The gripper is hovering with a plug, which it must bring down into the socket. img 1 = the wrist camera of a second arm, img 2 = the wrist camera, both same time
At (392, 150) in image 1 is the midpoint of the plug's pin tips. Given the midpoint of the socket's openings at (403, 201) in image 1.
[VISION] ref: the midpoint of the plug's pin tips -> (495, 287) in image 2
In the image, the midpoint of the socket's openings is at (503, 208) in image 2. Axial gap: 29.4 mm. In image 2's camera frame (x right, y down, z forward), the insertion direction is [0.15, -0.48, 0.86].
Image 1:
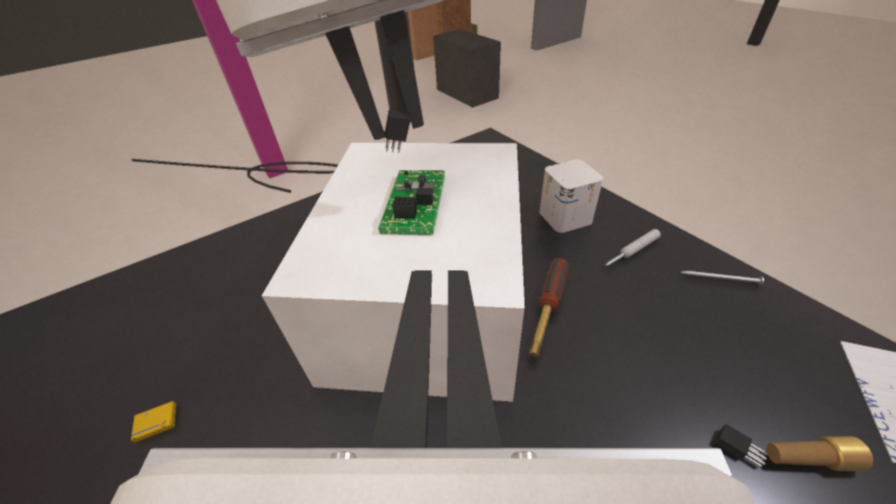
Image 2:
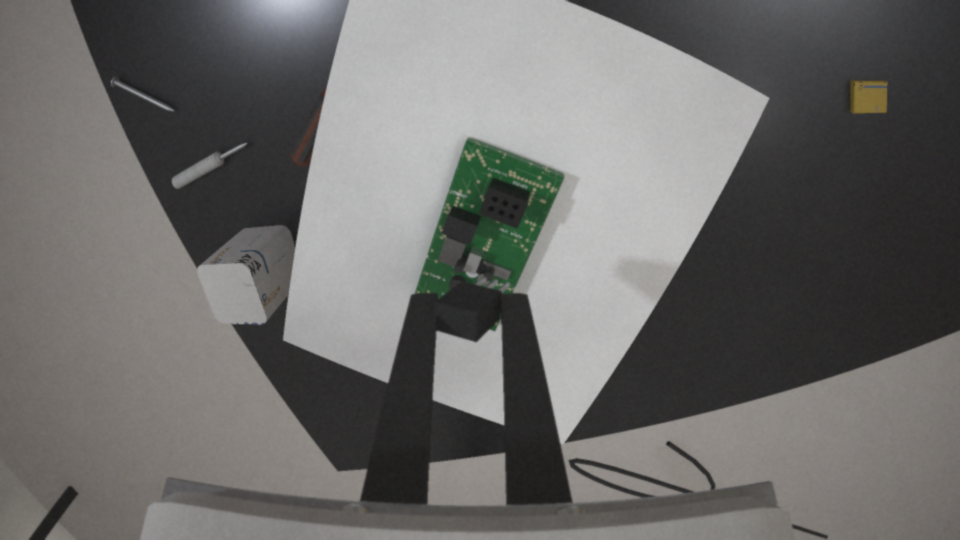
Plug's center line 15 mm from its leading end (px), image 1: (397, 127)
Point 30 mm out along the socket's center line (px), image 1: (397, 158)
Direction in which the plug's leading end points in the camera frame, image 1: [-0.27, 0.68, 0.69]
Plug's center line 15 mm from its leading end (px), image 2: (470, 308)
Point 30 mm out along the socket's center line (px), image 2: (490, 251)
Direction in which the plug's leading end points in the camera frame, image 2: [0.44, -0.33, 0.83]
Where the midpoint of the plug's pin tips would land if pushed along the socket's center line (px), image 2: (506, 241)
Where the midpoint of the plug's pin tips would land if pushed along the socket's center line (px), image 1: (399, 191)
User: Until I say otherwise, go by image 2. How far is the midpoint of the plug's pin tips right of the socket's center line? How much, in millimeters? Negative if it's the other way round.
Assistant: +3.8
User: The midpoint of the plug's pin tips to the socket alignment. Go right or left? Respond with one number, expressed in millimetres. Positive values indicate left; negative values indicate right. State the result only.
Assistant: +3.8
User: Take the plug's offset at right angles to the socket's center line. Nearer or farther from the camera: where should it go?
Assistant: nearer
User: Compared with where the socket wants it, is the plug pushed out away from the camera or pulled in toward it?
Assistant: Pushed out
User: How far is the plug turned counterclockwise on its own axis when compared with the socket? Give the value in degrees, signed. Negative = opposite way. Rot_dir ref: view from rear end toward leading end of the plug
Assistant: +19
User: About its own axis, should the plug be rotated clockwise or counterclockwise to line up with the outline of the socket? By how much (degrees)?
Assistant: 19° clockwise
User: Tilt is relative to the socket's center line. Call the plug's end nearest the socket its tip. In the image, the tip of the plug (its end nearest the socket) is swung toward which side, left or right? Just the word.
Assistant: right
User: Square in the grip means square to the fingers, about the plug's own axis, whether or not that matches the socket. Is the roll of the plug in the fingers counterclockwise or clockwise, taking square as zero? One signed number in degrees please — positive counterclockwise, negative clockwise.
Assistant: -3
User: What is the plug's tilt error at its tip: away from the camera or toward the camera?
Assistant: The tip is off by 3° away from the camera.
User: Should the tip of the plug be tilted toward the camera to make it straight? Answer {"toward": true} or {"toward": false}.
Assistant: {"toward": true}
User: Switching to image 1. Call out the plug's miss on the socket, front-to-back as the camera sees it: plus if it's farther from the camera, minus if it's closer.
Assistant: +11.4 mm
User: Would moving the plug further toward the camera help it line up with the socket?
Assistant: Yes
